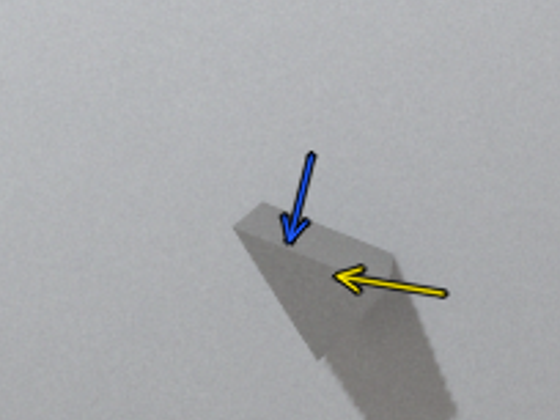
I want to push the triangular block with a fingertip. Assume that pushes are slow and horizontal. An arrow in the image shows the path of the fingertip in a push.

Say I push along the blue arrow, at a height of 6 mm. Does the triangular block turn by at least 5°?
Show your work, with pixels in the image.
The push goes from [311, 155] to [289, 240].
In the image, it goes mostly down.
The center of mass is at [321, 274]. Projected to the push's height, it's at [327, 263].
The push's line passes left of the center of mass.
Pushing down, left of the center of mass, turns it counterclockwise.
Answer: Yes.
